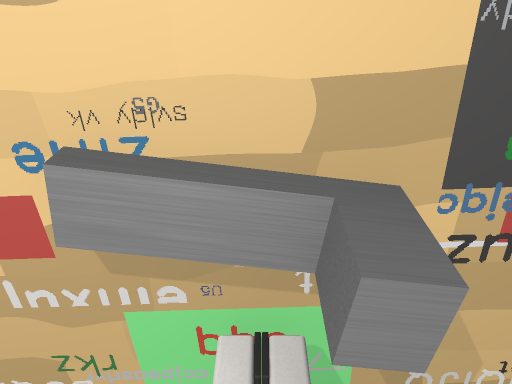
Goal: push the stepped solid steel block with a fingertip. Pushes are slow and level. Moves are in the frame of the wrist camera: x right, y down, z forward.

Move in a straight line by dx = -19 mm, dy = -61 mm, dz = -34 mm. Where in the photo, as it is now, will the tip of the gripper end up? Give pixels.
[191, 173]

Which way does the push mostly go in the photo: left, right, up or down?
up

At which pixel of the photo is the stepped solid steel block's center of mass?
[278, 236]

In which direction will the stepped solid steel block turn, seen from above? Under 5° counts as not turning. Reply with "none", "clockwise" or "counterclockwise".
clockwise

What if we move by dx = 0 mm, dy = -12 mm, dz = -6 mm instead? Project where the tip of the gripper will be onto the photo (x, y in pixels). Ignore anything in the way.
[260, 323]
